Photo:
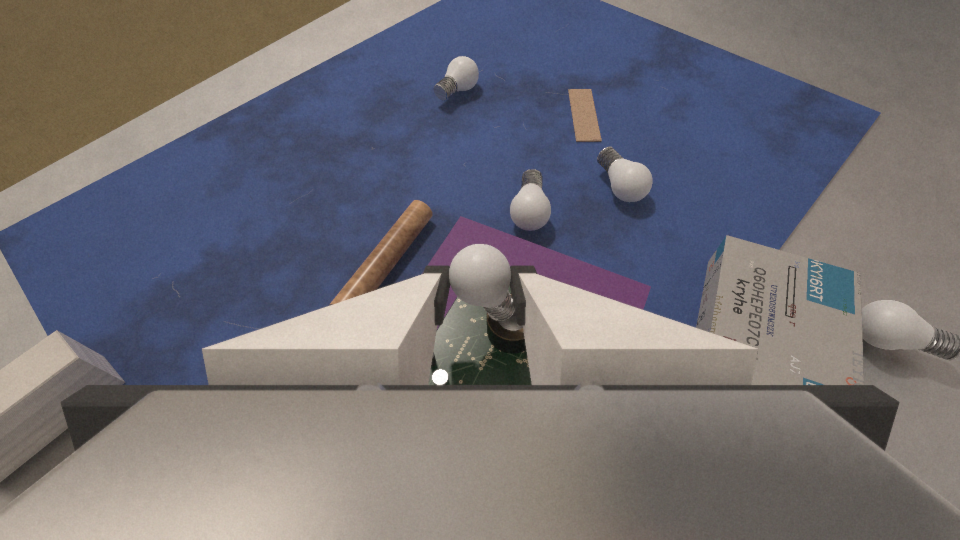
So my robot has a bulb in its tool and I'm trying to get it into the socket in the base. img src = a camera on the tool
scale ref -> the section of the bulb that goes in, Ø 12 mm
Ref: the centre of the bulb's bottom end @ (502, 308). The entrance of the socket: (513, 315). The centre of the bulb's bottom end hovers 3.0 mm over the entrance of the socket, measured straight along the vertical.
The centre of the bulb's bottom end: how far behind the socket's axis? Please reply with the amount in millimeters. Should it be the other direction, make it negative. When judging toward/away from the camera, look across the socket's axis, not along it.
1.4
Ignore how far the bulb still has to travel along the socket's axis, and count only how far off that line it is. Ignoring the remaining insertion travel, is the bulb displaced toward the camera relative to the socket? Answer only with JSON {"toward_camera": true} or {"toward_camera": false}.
{"toward_camera": false}
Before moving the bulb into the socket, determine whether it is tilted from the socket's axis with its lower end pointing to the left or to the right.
right
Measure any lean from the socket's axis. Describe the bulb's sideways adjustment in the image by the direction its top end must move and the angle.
Right, 19°
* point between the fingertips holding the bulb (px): (479, 275)
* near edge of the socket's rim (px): (512, 330)
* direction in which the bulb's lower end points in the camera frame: [0.35, 0.53, 0.77]
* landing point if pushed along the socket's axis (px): (501, 312)
